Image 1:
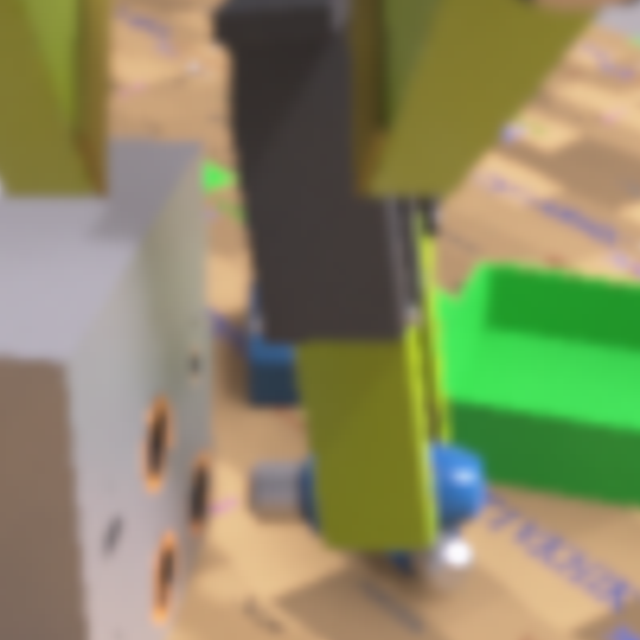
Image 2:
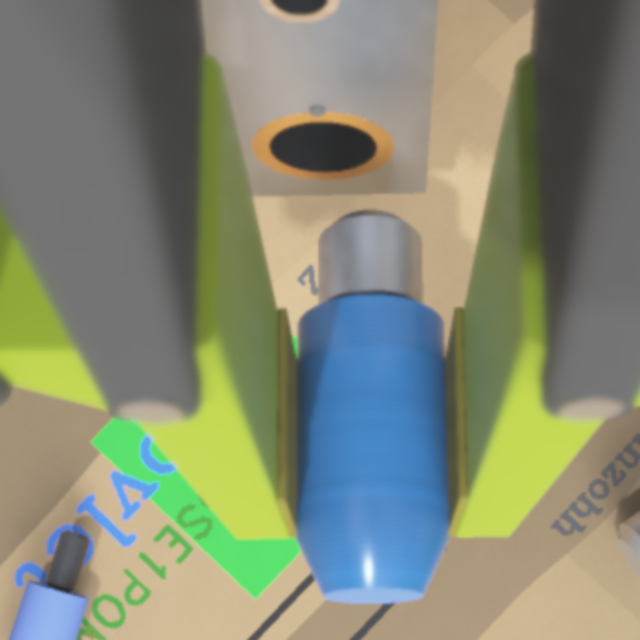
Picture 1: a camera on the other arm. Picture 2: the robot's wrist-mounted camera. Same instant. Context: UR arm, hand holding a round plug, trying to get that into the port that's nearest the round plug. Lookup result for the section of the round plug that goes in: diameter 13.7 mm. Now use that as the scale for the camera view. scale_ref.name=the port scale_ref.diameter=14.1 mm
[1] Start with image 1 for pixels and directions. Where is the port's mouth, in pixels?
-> (199, 493)

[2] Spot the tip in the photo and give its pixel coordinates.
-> (250, 493)

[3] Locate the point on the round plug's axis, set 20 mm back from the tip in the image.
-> (341, 491)

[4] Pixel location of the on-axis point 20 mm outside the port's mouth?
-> (292, 502)

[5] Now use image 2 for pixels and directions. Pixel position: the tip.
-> (370, 228)

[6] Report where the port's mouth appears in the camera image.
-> (323, 148)

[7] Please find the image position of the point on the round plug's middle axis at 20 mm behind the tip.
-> (371, 371)

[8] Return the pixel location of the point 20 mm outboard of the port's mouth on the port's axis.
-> (325, 299)

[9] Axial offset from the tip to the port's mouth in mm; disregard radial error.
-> 10 mm

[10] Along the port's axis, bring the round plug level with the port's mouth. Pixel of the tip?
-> (368, 156)

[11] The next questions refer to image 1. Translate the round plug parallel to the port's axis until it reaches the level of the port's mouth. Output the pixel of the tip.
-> (205, 488)

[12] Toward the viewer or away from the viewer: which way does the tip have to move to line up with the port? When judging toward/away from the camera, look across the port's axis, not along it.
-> toward

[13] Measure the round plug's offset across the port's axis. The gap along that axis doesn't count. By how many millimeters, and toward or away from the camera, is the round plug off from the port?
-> 6 mm away from the camera.

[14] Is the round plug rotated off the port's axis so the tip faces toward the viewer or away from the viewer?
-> away

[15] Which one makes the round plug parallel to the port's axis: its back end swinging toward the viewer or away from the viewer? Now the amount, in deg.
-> 4° away

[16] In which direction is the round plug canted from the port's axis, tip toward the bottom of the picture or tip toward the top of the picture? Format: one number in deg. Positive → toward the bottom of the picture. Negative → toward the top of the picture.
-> 6

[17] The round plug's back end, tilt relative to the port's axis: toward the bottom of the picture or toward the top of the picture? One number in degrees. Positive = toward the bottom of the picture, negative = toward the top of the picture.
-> -6

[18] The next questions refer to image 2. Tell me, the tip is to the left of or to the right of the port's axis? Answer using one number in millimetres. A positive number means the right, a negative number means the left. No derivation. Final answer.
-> 6

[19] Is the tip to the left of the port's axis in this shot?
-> no
